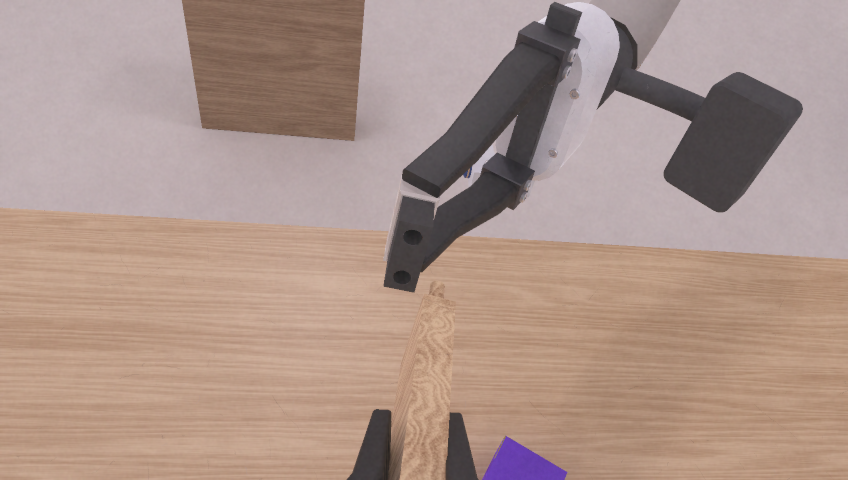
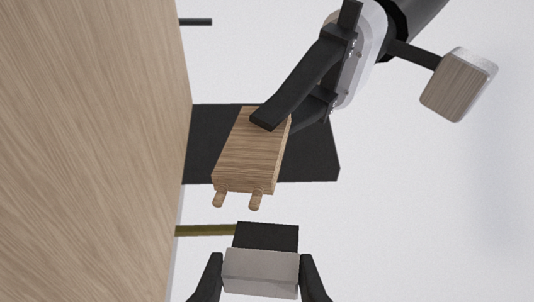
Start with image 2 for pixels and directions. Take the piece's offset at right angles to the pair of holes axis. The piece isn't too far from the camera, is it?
No, it isn't.

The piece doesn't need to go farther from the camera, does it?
Yes, it does.

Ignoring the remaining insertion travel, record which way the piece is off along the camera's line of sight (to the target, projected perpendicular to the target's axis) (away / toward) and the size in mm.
Toward, 9 mm

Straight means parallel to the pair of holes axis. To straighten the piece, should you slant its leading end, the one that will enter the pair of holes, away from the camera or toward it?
away

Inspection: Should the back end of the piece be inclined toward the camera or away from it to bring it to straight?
The back end should be inclined 2° toward the camera.

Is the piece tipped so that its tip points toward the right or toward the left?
Its tip points toward the left.

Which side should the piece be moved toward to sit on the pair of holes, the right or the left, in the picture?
right
